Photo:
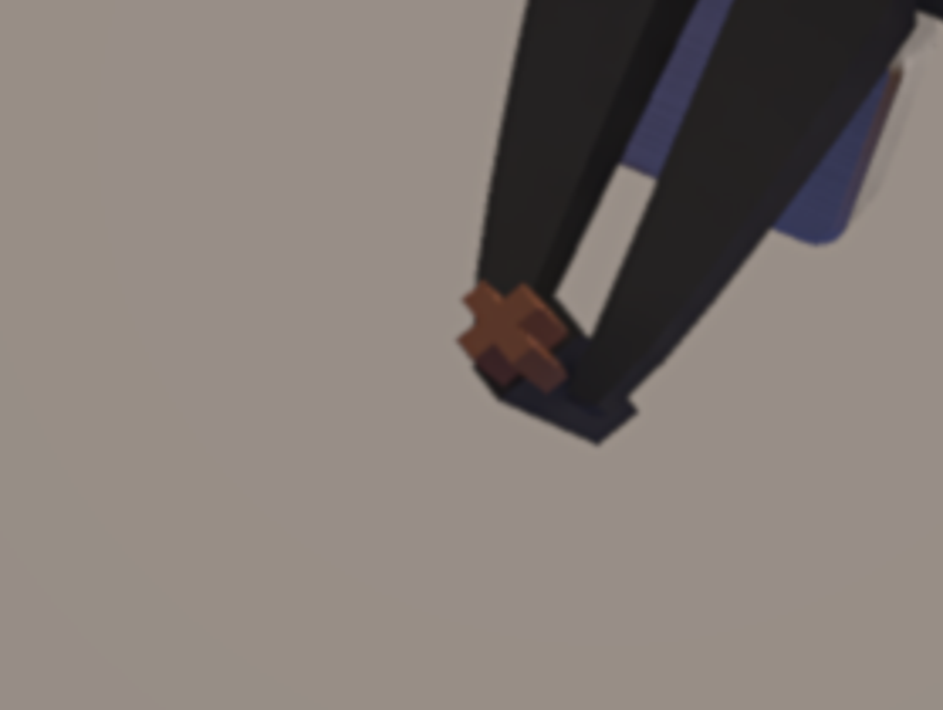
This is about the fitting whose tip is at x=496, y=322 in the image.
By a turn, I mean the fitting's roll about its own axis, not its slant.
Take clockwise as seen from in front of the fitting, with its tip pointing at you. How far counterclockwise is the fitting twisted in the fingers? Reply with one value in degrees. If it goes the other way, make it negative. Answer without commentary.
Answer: -27
